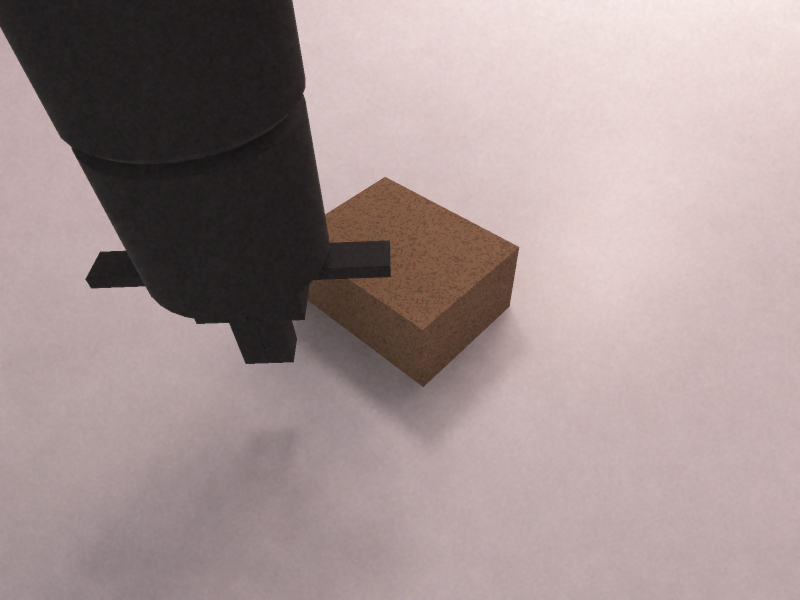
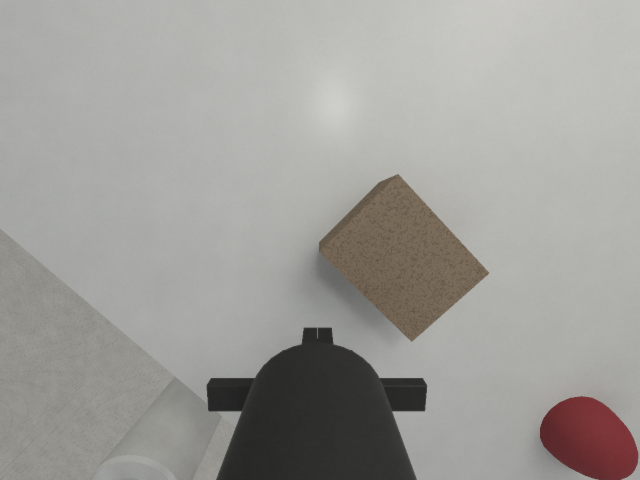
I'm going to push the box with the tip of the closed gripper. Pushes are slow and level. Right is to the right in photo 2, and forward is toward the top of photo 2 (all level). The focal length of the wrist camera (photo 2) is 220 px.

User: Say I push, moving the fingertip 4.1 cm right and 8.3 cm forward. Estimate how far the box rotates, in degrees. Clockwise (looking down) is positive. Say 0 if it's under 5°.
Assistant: 40
